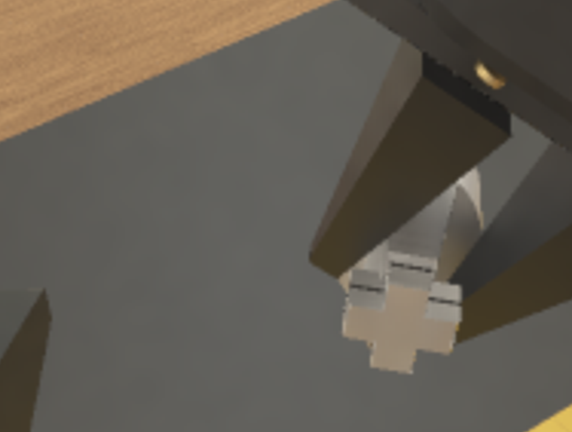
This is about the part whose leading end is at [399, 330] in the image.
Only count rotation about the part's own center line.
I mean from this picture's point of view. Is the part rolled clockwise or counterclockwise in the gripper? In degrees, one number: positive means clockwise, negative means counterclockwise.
-26

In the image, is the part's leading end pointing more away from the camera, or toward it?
toward
